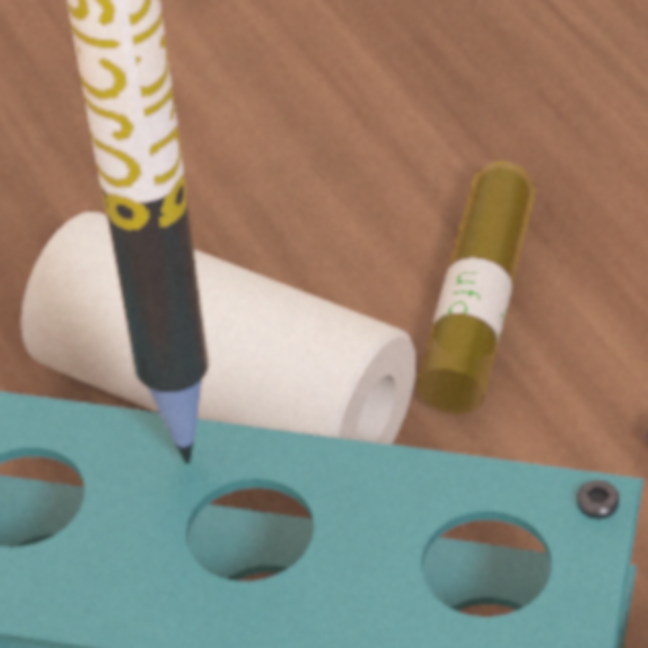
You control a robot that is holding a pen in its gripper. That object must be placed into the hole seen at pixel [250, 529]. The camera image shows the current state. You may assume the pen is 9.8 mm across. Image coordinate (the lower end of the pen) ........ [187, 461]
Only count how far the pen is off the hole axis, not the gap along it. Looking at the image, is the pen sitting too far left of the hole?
Yes
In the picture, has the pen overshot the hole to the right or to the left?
It has overshot to the left.
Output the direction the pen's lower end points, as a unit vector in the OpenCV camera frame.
[0.01, 0.65, 0.76]
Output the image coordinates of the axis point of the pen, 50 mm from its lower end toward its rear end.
[144, 192]
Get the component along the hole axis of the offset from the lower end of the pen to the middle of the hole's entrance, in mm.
0.2 mm
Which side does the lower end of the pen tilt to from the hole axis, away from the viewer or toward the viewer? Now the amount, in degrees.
toward, 1°
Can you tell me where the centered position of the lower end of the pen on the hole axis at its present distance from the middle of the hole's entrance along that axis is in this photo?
[249, 528]
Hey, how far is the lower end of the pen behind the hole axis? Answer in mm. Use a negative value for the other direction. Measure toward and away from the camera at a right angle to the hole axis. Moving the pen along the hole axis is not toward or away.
+13.4
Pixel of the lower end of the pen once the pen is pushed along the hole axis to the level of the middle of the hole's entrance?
[187, 462]
